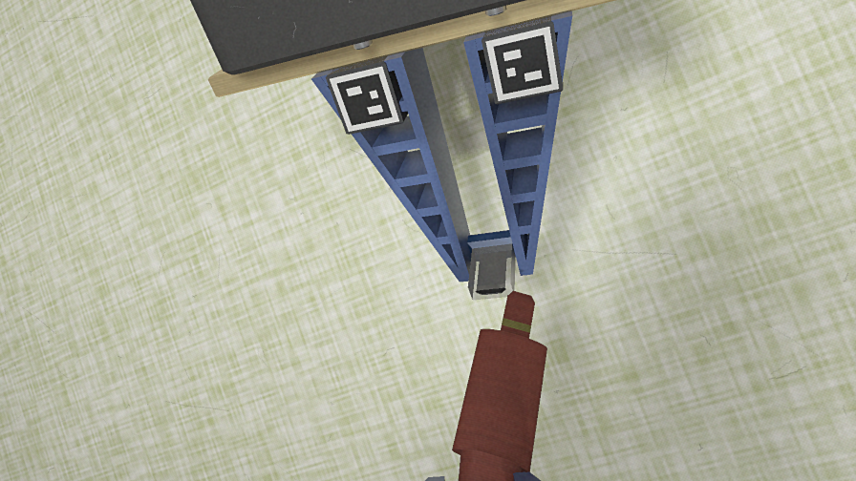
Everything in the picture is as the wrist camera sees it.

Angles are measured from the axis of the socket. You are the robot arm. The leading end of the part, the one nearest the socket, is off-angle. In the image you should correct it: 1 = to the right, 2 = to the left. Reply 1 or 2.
2
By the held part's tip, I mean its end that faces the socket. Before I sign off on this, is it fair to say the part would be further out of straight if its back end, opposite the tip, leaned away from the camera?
Yes
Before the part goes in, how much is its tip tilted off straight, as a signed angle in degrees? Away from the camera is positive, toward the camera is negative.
-6°
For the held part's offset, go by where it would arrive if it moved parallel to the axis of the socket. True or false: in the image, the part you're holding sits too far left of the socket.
False
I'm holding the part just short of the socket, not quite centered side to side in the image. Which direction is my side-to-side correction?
Leftward.
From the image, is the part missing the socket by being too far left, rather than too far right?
No
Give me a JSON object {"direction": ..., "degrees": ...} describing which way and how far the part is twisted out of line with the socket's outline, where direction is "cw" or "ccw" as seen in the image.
{"direction": "cw", "degrees": 24}
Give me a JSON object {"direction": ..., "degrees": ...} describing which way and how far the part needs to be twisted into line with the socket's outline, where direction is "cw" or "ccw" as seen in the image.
{"direction": "ccw", "degrees": 24}
